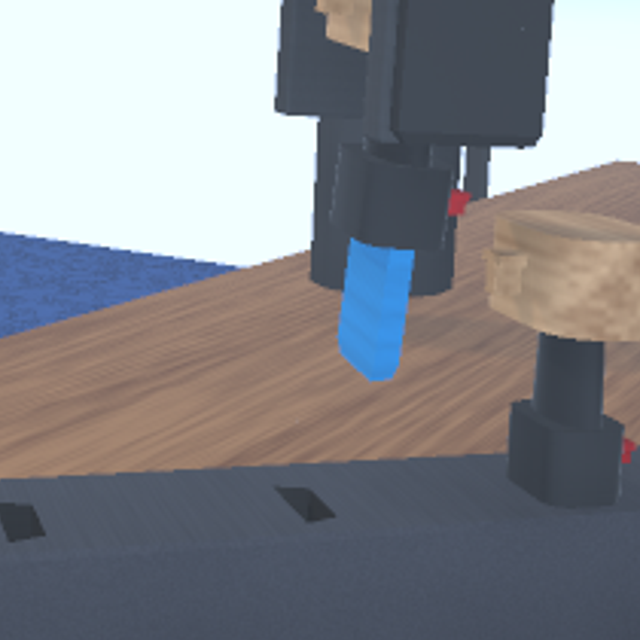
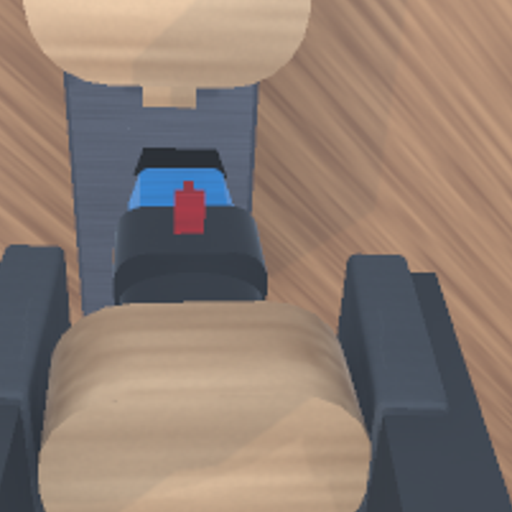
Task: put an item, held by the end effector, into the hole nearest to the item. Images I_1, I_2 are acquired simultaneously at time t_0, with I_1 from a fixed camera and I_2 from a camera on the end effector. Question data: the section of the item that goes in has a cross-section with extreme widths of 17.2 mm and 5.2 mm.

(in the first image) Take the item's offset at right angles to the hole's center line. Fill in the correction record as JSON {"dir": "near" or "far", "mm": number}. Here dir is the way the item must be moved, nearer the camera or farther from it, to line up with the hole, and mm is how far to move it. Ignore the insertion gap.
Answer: {"dir": "near", "mm": 2.6}

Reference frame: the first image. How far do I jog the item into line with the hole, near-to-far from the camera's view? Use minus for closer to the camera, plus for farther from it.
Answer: -2.6 mm

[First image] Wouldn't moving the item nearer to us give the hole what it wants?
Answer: Yes

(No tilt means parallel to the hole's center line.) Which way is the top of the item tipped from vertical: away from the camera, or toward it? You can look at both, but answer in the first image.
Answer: toward

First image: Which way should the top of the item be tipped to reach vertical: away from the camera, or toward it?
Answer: away

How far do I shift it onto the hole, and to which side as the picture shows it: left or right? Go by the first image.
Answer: 9.0 mm to the left

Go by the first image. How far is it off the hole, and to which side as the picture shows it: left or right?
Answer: 9.0 mm to the right

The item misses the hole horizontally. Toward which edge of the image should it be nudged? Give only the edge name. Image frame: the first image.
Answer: left

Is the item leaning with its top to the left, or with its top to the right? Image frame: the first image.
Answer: Top to the right

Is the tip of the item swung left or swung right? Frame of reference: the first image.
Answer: It's swung left.

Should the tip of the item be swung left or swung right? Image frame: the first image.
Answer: It should be swung right.
